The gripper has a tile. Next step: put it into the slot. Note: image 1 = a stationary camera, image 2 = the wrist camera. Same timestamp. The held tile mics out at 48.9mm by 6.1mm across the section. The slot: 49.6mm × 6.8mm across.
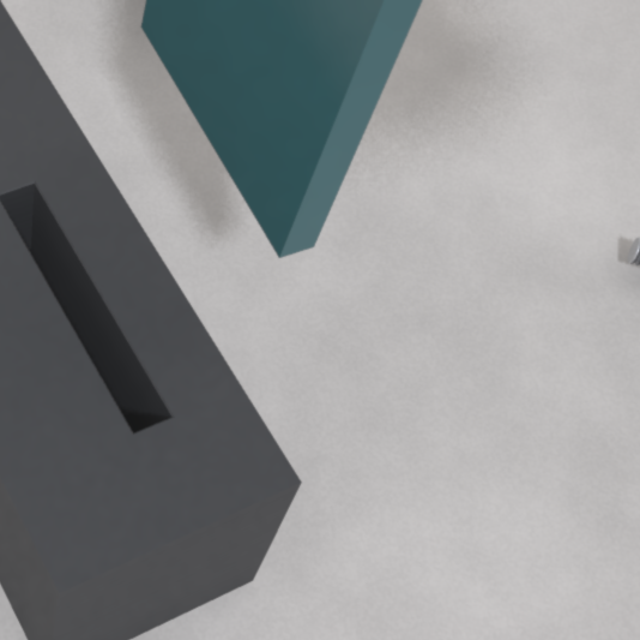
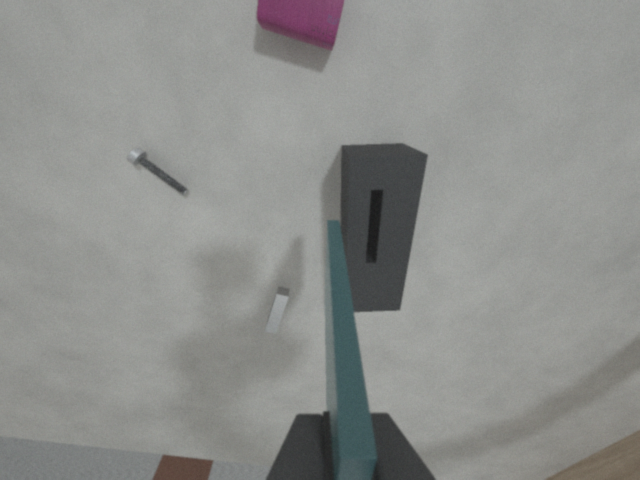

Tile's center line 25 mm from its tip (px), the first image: (257, 16)
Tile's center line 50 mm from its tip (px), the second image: (336, 335)
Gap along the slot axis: 20.6 mm
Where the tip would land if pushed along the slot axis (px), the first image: (204, 211)
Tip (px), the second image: (331, 261)
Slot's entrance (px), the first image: (81, 300)
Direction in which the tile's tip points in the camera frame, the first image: [-0.13, 0.51, 0.85]

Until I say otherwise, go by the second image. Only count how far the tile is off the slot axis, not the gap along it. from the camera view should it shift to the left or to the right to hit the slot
to the right

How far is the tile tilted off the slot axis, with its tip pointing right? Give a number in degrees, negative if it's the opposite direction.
1

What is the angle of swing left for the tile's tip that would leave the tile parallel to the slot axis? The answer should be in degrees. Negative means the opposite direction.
1
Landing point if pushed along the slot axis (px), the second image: (328, 242)

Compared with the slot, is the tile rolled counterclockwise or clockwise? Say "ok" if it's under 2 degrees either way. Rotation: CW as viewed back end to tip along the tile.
Clockwise
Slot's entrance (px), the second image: (373, 229)
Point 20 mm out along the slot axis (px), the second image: (382, 246)
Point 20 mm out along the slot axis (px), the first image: (90, 227)
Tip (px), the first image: (223, 132)

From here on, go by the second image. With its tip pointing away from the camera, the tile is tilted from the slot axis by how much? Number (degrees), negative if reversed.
1

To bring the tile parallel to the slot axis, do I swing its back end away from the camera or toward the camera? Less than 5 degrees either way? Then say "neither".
neither
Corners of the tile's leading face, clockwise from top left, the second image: (327, 219), (339, 220), (334, 295), (324, 295)

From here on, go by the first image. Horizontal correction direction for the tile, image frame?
left

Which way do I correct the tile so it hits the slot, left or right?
left
